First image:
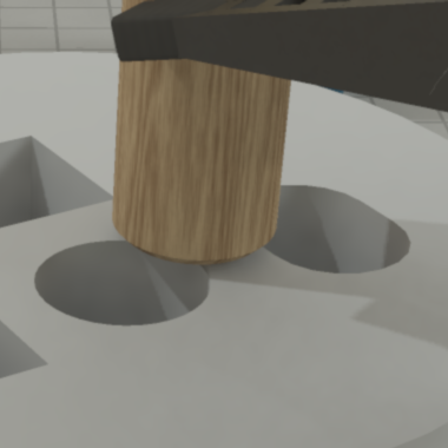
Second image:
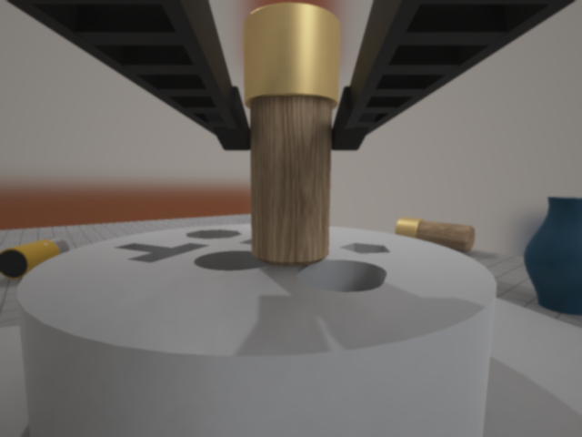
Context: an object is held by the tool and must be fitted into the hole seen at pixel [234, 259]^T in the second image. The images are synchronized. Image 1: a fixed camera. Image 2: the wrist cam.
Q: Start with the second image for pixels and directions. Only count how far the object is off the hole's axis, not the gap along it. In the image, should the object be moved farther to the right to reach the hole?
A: No

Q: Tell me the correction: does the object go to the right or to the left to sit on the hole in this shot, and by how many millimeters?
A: To the left, 22.3 millimeters

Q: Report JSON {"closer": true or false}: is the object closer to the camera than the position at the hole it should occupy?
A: {"closer": true}

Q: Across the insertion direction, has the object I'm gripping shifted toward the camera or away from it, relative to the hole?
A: It has shifted toward the camera.

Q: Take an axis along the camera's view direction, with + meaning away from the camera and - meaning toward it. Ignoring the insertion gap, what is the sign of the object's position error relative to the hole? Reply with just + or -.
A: -
